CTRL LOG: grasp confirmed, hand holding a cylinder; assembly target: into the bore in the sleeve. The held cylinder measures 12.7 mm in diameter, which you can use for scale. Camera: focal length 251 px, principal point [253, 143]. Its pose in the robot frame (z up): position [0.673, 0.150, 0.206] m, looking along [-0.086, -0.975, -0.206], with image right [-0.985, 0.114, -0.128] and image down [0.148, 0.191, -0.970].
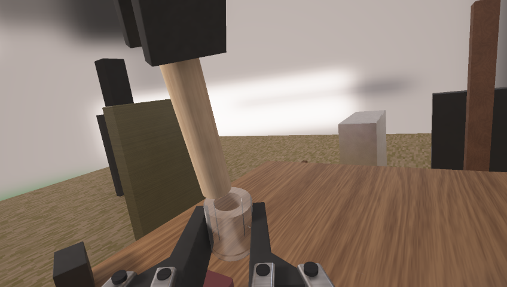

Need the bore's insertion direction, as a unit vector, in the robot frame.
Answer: [0.04, -0.25, -0.97]

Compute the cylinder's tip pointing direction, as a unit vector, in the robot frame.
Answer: [-0.07, -0.30, -0.95]

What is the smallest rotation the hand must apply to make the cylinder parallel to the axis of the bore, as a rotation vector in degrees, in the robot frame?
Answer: [3, -6, 2]

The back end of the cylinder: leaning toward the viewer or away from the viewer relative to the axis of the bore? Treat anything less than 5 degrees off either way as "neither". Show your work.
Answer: Tip at [217, 190]
50 mm back along its center line: [183, 74]
If it were straight, that would be at [200, 70]
The difference has a component of 1.3 px toward the viewer
At about 0.51 px/mm, that's 1.3 / 0.51 = 2.5 mm
Its back end leans asin(2.5 / 50) = 3° that way, so its tip points away from the viewer
Final answer: neither

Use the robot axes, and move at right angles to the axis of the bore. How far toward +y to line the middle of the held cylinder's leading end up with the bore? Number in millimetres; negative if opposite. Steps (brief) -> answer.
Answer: Move to the right ≈ 3.9 mm, along [-1.00, -0.06, -0.03]
Move away from the viewer ≈ 2.0 mm, along [0.05, -0.97, 0.25]
y: 3.9 × -0.06 + 2.0 × -0.97 = -2.2 mm
Final answer: -2.2

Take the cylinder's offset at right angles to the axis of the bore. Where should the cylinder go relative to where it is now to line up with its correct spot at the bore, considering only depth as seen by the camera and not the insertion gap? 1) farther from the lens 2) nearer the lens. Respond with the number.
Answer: 1

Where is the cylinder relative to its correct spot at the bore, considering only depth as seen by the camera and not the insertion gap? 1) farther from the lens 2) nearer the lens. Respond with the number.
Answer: 2

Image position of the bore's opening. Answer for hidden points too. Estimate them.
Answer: [227, 201]

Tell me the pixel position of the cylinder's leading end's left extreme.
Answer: [204, 193]

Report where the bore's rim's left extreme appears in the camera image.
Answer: [213, 203]

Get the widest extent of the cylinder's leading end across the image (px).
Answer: 26

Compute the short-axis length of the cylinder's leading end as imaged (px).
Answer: 16

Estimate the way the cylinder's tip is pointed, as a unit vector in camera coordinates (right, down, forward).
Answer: [0.15, 0.85, 0.50]

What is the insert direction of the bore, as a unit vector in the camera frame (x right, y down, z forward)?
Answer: [0.05, 0.90, 0.44]

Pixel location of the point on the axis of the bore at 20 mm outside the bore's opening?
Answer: [223, 163]

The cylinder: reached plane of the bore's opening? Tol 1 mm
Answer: no

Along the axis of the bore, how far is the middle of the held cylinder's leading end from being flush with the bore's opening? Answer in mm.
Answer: 8.4 mm

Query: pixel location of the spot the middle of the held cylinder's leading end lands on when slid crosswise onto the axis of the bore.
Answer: [225, 186]

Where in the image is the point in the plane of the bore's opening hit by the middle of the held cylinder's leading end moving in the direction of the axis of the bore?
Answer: [219, 205]
